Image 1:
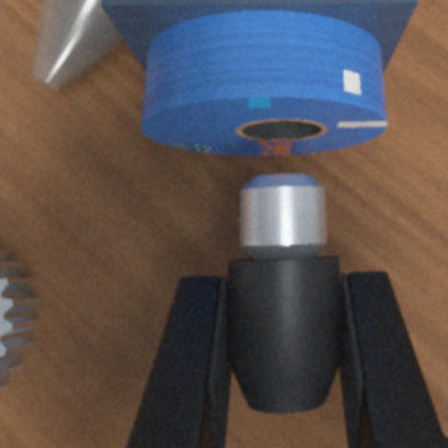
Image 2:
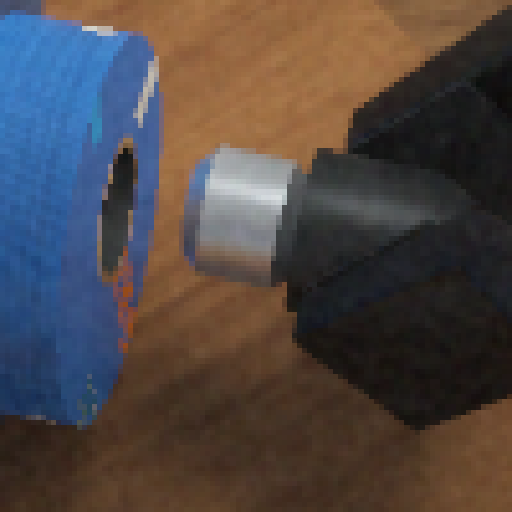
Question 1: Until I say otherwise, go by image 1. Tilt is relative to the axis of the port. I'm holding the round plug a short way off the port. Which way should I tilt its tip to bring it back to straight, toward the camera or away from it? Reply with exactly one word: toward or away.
away
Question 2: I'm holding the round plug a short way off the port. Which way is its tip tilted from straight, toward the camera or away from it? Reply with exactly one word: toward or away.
toward
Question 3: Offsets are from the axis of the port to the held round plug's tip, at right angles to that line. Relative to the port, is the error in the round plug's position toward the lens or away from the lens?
Toward the lens
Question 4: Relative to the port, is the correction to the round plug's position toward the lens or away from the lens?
Away from the lens
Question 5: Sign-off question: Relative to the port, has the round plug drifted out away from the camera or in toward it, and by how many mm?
In toward the camera, 3.5 mm
